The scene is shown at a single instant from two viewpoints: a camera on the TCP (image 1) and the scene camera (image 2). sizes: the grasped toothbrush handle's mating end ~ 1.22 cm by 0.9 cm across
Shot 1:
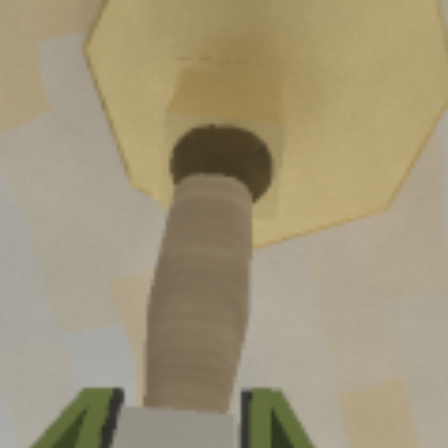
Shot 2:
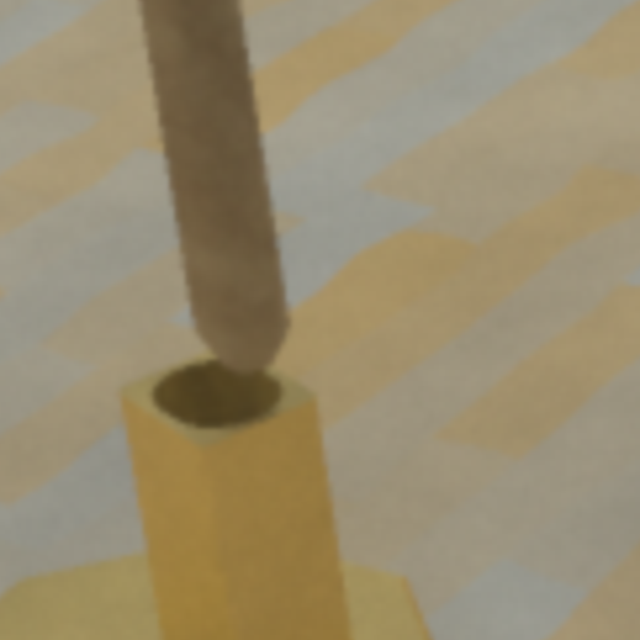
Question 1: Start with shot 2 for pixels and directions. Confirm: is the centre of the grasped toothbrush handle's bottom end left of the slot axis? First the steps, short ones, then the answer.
Leading end at [246, 357], slot at [216, 393]
Gap along the axis ≈ 3.2 mm
Pushed straight in, it lands at [251, 382]
Its miss has a component of 35.3 px right
Scale that way ≈ 9.16 px/mm
Offset = 35.3 / 9.16 = 3.9 mm
=> no

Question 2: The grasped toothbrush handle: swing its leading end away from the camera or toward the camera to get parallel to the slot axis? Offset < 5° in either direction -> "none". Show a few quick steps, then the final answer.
If it were straight, the grasped toothbrush handle would be seen about 62° from end-on
It's seen about 62° from end-on
Its tail end leans 62 - 62 = 0°
=> none
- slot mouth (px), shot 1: [221, 167]
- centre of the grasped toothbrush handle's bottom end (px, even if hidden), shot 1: [212, 197]
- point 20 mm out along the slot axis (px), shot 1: [216, 203]
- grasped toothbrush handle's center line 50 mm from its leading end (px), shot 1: [198, 310]
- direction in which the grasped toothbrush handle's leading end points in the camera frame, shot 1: [-0.01, -0.44, 0.90]
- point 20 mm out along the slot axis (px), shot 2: [190, 231]
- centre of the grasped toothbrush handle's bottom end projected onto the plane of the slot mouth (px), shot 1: [213, 192]
